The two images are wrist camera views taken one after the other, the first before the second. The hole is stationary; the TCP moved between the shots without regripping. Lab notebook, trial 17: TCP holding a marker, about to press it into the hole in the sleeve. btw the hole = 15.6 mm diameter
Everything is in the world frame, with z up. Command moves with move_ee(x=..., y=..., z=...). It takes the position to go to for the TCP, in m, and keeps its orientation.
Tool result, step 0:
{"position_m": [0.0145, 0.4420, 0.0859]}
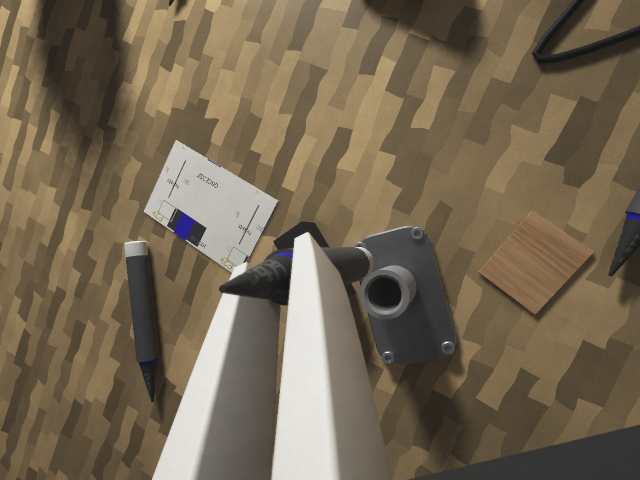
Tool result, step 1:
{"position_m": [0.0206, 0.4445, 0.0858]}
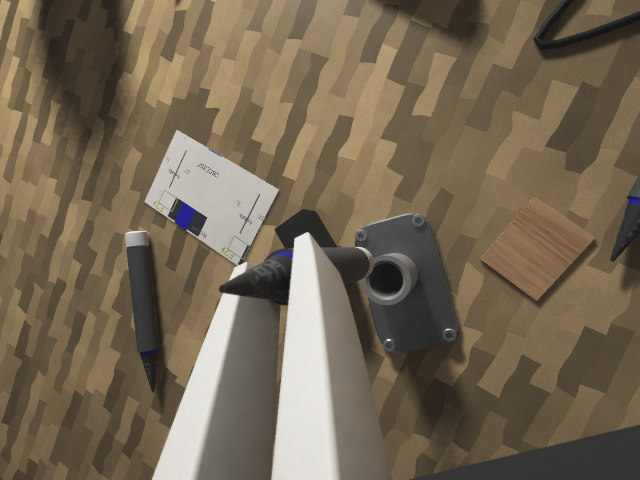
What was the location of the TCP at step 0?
[0.0145, 0.4420, 0.0859]
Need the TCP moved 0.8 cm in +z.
move_ee(x=0.0206, y=0.4445, z=0.0938)
